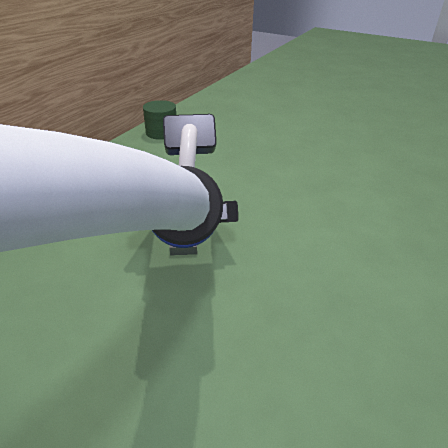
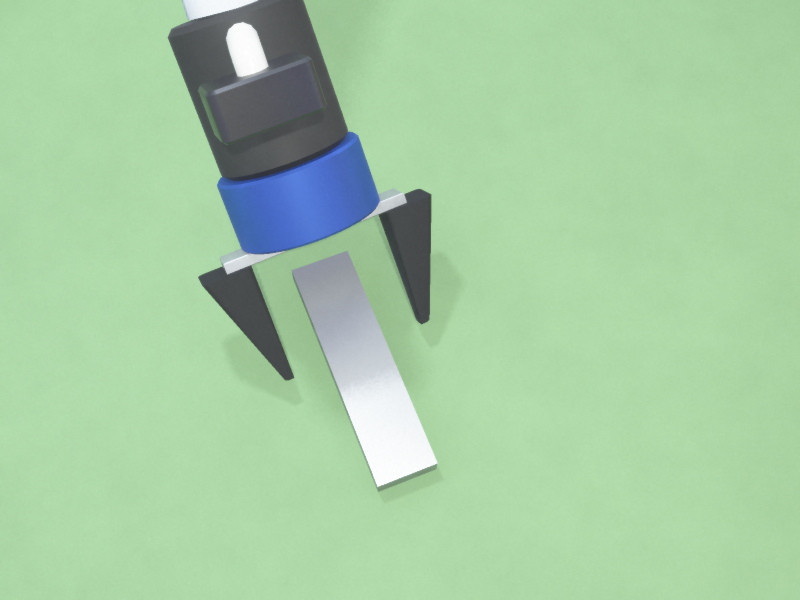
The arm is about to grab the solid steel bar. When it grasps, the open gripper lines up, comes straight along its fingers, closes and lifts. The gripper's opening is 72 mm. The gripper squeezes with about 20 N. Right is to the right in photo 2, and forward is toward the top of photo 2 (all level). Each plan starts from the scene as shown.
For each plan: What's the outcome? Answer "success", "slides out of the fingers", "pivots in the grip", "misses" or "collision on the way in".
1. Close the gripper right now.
success
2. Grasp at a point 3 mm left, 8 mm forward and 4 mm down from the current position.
success
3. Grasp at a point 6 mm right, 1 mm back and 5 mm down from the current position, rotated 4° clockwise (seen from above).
success
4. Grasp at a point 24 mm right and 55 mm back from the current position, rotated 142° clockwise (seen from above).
slides out of the fingers
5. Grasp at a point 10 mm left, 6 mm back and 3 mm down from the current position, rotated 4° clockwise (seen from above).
success
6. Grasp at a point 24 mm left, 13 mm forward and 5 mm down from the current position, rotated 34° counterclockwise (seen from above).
collision on the way in
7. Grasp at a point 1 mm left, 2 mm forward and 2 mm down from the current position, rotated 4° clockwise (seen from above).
success
